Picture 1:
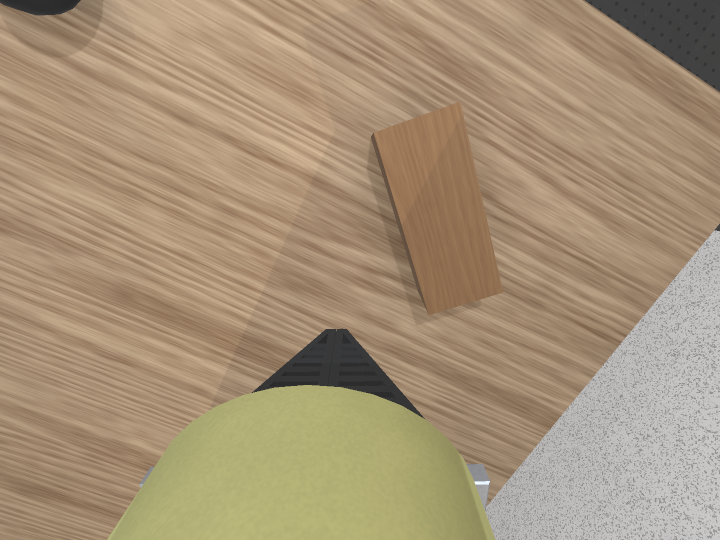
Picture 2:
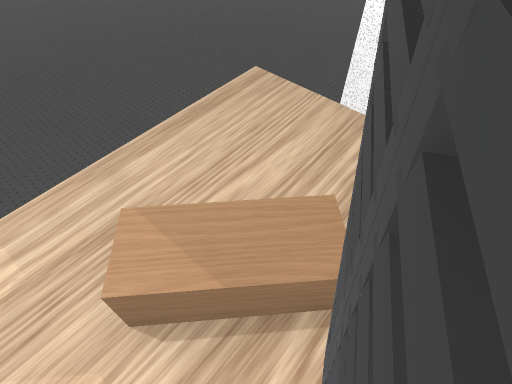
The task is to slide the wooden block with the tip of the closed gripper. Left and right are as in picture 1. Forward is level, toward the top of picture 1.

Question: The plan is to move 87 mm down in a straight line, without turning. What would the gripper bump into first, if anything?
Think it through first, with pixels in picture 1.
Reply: Path of the gripper's tip: [336, 334] to [342, 277]
Height above the table: 110 mm to 23 mm
Nothing is in the way.
Answer: Nothing
